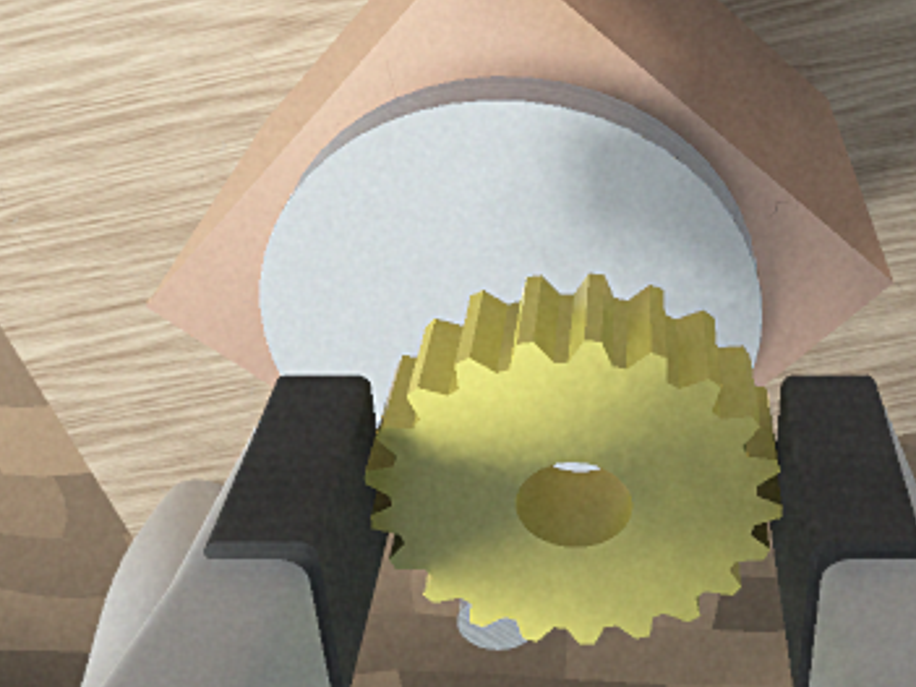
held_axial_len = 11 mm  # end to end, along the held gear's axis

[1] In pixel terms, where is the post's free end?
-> [496, 623]

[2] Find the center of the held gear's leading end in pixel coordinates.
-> [578, 431]

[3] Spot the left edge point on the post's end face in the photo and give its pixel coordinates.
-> [457, 620]

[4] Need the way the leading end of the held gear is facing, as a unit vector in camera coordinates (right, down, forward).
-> [0.00, -0.48, 0.88]

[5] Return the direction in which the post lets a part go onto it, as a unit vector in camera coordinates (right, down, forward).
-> [0.00, -0.47, 0.88]

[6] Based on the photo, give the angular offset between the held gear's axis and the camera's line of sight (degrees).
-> 43

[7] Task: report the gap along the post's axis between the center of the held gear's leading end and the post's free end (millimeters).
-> 6

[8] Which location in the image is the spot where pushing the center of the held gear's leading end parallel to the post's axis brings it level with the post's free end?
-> [581, 395]

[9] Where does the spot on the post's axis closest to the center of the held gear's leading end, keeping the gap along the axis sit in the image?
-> [491, 663]

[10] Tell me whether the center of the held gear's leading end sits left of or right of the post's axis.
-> right

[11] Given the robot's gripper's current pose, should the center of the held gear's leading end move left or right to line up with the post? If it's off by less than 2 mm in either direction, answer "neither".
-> left

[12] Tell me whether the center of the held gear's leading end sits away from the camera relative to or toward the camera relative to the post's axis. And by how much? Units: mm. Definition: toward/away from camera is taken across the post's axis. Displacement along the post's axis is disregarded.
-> 40 mm toward

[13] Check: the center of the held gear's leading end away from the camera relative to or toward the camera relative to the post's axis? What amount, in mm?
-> 40 mm toward

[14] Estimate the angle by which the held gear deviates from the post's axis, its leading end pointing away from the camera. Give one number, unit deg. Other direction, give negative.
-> -1
